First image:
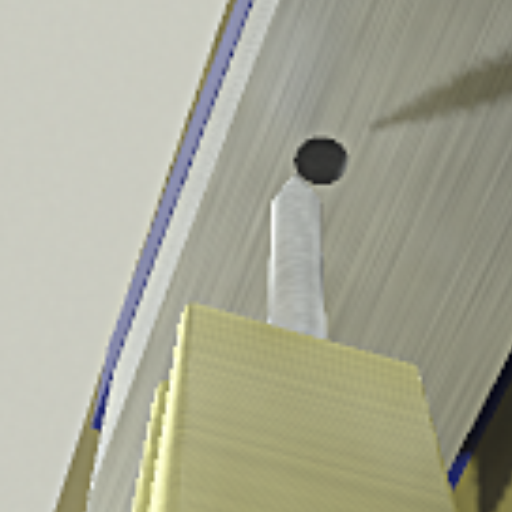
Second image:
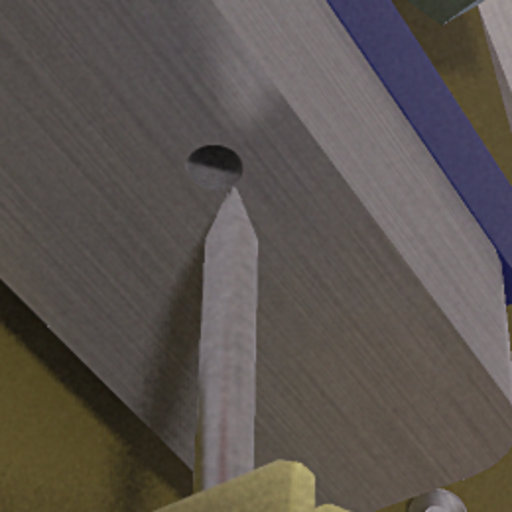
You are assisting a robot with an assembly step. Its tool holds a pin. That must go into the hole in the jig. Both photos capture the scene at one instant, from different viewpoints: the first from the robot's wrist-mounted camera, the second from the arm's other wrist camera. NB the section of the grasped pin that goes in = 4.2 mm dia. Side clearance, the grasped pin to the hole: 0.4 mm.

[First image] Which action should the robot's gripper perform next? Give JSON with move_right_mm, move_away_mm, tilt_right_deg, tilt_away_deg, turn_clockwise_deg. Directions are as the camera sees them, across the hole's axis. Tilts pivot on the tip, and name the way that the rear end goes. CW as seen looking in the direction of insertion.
{"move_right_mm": 2.1, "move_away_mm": 0.7, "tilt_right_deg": -1, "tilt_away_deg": 3, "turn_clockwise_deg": 0}
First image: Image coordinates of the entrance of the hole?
x=321, y=161
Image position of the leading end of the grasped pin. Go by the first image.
x=296, y=177
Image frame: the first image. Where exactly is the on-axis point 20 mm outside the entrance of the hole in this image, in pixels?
x=318, y=275
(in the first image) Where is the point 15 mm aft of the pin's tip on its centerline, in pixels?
x=296, y=255
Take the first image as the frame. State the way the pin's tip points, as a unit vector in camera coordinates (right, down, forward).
[-0.02, -0.41, 0.91]
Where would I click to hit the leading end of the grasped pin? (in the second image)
x=233, y=190
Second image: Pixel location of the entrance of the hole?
x=214, y=167
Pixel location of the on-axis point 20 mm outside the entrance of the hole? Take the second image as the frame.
x=197, y=328
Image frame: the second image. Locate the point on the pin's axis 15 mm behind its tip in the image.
x=228, y=321
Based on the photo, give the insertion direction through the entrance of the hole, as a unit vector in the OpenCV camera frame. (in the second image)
[0.06, -0.72, 0.69]
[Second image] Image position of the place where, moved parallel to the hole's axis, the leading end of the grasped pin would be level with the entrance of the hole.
x=236, y=156
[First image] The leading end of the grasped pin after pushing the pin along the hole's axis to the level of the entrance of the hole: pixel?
x=297, y=153
